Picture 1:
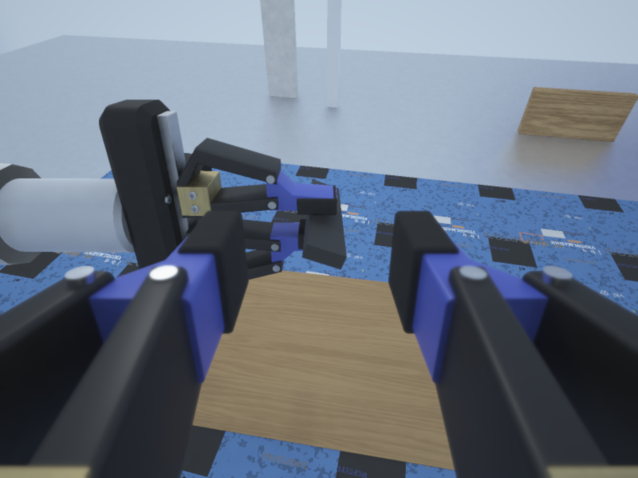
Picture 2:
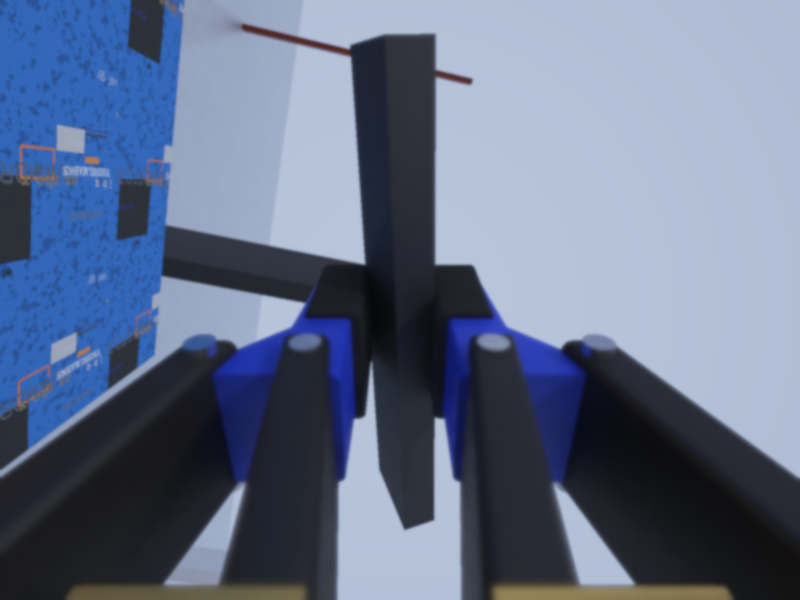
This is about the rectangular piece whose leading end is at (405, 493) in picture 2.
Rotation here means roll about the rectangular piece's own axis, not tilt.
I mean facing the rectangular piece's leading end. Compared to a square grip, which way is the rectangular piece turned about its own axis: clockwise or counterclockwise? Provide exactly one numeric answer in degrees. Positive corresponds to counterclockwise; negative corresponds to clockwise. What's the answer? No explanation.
-19
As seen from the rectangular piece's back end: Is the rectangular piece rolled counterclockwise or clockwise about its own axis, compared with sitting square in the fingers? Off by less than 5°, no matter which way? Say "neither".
counterclockwise
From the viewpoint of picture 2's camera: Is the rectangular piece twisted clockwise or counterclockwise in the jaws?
counterclockwise
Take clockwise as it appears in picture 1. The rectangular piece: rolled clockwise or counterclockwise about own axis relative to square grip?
clockwise
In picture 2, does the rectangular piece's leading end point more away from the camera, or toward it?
away
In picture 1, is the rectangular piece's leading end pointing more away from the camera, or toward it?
toward
